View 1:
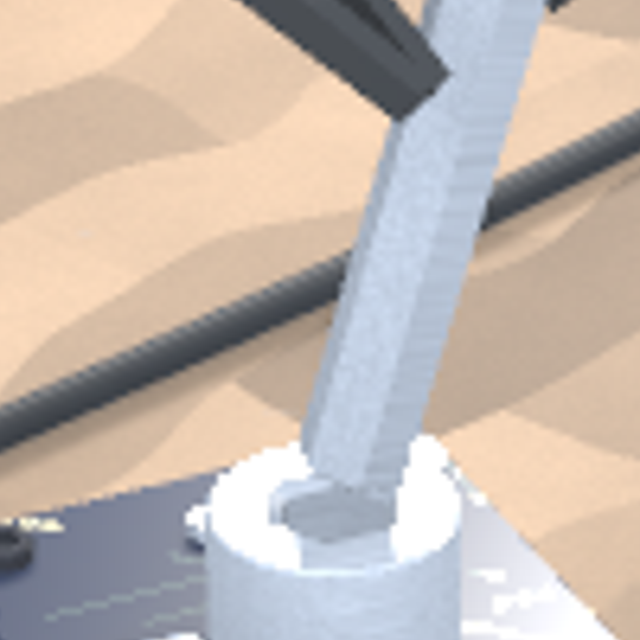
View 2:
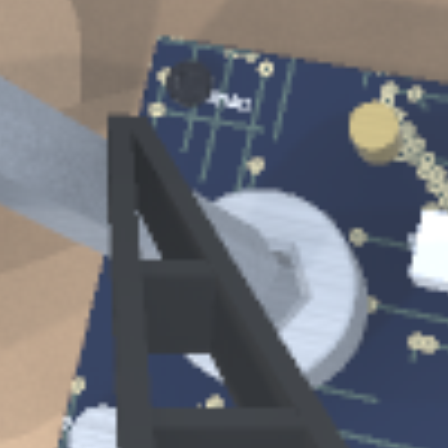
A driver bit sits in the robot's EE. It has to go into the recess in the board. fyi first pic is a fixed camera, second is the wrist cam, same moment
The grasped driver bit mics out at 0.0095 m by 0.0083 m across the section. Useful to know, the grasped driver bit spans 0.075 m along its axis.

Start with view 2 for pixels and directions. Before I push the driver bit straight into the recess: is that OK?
Not yet. Tilt the driver bit's rear end 16.2° right and 4.8° down in the image, pivoting on its tip. Twist it 13.9° clockwise, as seen from its rear end. Shift the driver bit 1.0 mm right and 0.9 mm down in the image. Then guide it straight in.
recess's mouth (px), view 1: (333, 505)
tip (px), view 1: (348, 469)
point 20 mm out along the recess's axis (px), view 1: (329, 294)
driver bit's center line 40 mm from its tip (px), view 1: (477, 29)
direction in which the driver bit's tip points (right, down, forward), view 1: [-0.29, 0.85, 0.43]
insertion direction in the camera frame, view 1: [-0.02, 0.82, 0.57]
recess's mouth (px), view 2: (255, 285)
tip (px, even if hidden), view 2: (241, 272)
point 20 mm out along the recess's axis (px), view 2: (222, 250)
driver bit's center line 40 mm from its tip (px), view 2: (40, 163)
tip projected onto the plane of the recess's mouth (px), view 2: (246, 277)
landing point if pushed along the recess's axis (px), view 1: (348, 505)
